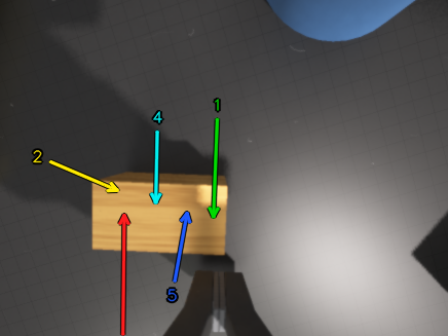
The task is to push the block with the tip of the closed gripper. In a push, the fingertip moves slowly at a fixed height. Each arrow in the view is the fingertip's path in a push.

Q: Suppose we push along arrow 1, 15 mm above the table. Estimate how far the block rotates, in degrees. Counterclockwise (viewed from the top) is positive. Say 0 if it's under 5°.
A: -36
